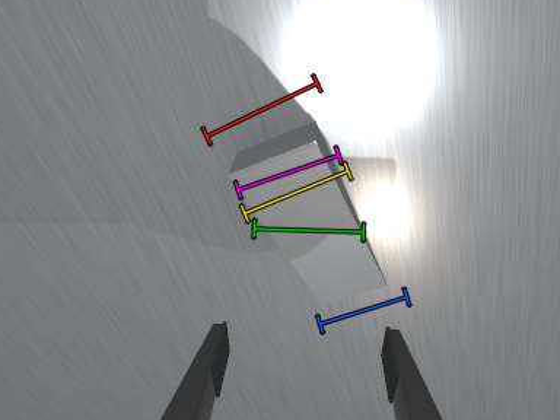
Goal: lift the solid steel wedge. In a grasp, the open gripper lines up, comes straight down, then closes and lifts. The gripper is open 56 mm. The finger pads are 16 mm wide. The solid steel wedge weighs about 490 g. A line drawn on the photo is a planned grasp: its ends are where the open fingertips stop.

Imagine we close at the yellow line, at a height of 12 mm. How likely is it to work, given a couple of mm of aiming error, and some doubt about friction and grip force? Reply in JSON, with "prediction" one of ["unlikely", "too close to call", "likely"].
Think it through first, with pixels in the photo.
Open fingertips: (244, 213) and (347, 171)
Way in: clear.
The fingers overlap it by 9 mm from their tips.
Width at the pads: 42 mm
Once gripped, the pads press on it head-on.
Weight: about 490 g
Center of mass: (308, 211), 15 mm horizontally from the middle of where it's gripped
The pads can hold that.
Answer: {"prediction": "likely"}
